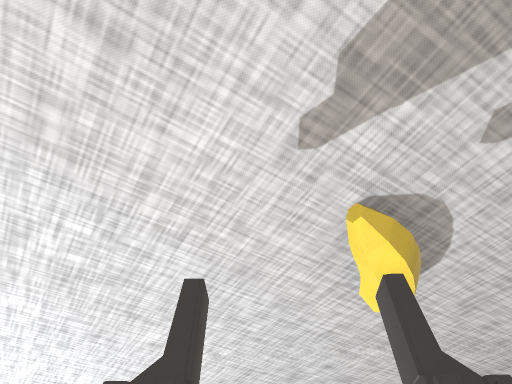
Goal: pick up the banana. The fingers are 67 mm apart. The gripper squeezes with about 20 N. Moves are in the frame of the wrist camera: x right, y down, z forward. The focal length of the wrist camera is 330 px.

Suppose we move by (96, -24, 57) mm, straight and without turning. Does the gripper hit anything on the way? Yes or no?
Yes
